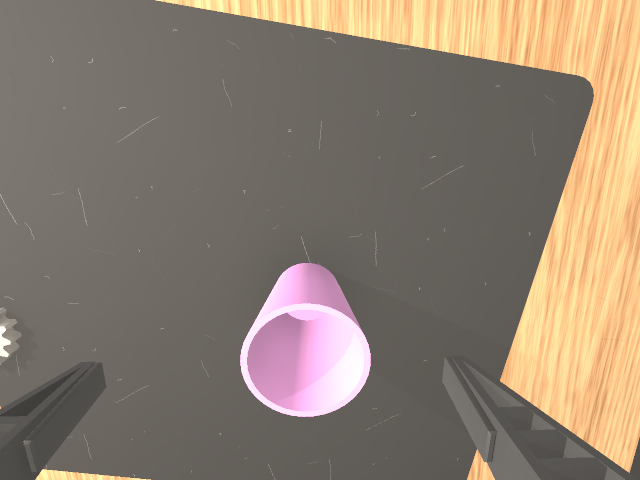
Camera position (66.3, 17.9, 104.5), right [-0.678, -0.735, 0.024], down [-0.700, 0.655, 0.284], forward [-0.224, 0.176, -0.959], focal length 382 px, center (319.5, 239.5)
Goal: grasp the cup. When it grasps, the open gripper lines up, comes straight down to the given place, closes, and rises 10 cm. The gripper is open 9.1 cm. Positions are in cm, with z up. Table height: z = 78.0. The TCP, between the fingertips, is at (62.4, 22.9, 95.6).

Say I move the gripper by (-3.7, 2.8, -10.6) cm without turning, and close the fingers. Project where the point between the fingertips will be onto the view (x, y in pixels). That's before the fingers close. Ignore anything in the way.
(301, 327)

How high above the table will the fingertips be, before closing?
7.0 cm

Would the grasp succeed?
Yes

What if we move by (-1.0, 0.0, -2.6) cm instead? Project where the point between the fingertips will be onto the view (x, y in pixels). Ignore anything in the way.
(301, 341)

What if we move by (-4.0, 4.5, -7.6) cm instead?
(281, 380)
